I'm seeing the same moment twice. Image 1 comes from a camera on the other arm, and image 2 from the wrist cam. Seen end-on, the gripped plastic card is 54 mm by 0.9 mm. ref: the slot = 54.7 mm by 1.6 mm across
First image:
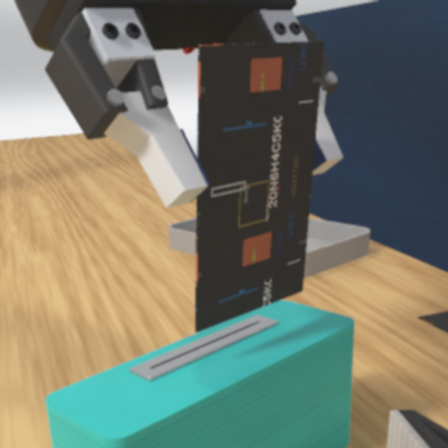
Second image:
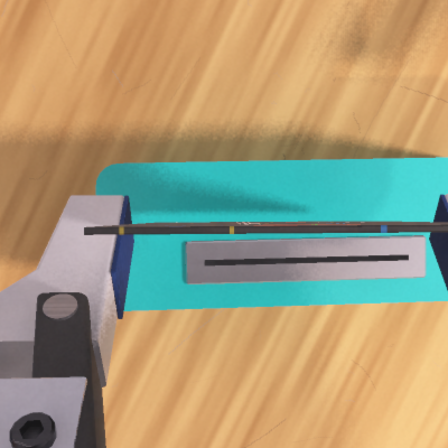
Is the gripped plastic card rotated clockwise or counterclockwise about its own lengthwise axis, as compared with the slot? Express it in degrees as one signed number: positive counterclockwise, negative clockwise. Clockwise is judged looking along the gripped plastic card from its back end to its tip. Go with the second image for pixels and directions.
-1
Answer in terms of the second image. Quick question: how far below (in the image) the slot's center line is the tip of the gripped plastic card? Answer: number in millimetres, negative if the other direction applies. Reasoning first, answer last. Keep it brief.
Tip at (268, 223), slot at (307, 260)
Gap along the axis ≈ 11.8 mm
Pushed straight in, it lands at (265, 219)
Its miss has a component of 40.9 px up in the image
Scale that way ≈ 3.75 px/mm
Offset = 40.9 / 3.75 = 10.9 mm
Final answer: -10.9
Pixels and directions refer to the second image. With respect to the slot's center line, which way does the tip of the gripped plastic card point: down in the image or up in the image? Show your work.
Tip at (268, 223)
50 mm back along its center line: (287, 225)
If it were straight, that would be at (289, 248)
The difference has a component of 22.8 px up in the image
At about 5.79 px/mm, that's 22.8 / 5.79 = 3.9 mm
Its back end leans asin(3.9 / 50) = 4° that way, so its tip points down in the image
Final answer: Down
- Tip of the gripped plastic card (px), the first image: (252, 310)
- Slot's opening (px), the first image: (208, 343)
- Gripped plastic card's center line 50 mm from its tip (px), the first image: (259, 166)
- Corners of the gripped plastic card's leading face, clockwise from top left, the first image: (197, 331), (298, 292), (300, 292), (199, 332)
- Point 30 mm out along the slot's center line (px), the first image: (205, 262)
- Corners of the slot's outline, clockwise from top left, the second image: (207, 259), (405, 254), (405, 260), (207, 265)
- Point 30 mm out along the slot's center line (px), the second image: (325, 279)
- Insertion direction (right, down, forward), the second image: [-0.06, -0.09, 0.99]
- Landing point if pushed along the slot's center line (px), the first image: (253, 341)
